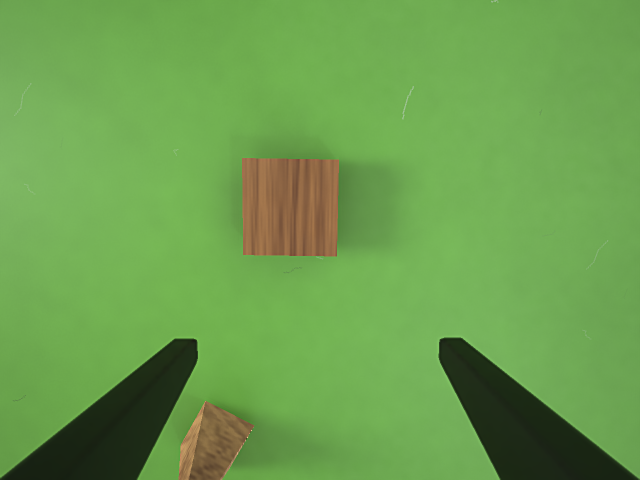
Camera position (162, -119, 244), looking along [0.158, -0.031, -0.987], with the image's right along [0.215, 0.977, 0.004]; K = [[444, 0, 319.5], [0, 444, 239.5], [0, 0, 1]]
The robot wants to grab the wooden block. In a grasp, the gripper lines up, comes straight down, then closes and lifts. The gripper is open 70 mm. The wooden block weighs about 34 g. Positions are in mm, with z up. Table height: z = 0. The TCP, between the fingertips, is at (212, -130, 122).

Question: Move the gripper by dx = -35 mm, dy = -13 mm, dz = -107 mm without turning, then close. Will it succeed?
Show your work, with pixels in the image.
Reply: Open fingertips: (211, 207) and (347, 207)
Their height above the table: 15 mm
Way in: clear.
The fingers overlap it by 10 mm from their tips.
Width at the pads: 46 mm
Once gripped, the pads press on it head-on.
Weight: about 34 g
Center of mass: (291, 205), 1 mm horizontally from the middle of where it's gripped
The pads can hold that.
Answer: Yes.
